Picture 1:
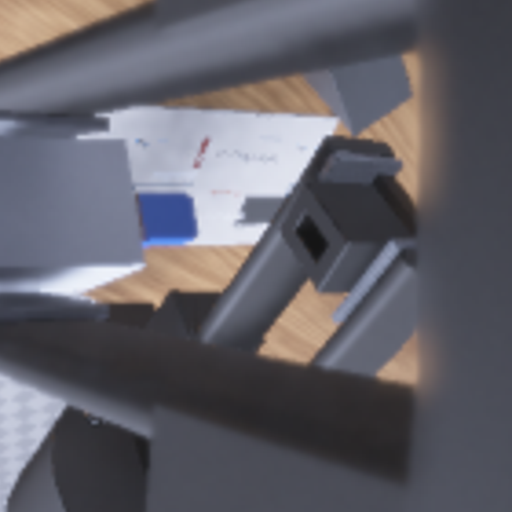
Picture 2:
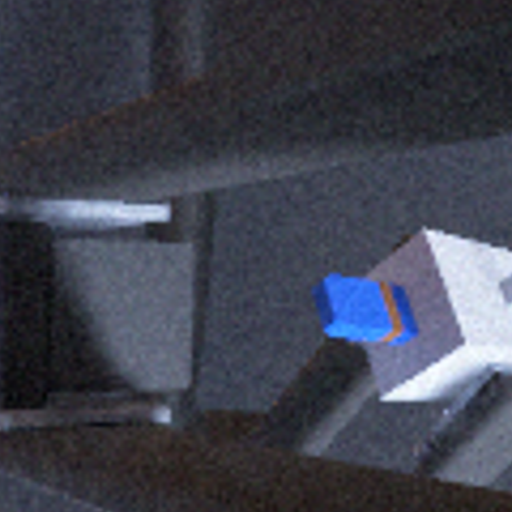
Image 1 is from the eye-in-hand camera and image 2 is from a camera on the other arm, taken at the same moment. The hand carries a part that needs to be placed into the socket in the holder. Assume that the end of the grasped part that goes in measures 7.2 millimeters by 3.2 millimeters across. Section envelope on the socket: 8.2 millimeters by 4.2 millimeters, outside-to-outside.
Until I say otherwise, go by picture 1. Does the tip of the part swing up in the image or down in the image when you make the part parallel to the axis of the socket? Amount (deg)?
Down, 1°
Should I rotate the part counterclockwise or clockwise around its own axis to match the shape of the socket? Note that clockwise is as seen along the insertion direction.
Counterclockwise
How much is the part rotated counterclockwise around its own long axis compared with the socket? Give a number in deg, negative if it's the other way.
-32
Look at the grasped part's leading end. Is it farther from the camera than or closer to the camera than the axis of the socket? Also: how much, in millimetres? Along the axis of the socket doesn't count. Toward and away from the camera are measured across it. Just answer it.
Closer, 1 mm
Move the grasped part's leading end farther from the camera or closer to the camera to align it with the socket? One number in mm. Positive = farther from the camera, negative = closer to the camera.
1
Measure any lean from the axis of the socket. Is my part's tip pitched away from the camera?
Yes.
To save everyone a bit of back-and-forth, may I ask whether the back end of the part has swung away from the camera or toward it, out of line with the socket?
Toward
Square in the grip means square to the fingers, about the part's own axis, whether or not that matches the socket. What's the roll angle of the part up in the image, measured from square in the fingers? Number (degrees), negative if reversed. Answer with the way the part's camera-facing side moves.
16
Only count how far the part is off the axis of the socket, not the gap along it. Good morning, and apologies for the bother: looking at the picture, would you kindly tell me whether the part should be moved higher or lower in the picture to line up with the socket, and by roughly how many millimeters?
Lower, by 2 mm
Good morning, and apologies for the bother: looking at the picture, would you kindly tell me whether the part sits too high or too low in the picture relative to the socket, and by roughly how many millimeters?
Too high, by 2 mm
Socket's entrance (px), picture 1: (311, 236)
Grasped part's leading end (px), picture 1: (191, 219)
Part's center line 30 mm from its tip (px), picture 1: (13, 218)
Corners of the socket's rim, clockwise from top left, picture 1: (305, 210), (328, 244), (316, 263), (294, 229)
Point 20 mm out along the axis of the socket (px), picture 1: (215, 235)
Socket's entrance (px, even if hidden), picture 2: (167, 312)
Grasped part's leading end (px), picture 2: (323, 304)
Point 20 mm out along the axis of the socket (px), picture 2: (304, 312)
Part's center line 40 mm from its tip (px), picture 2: (502, 328)
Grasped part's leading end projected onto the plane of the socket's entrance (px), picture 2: (157, 303)
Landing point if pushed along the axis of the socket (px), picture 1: (314, 222)
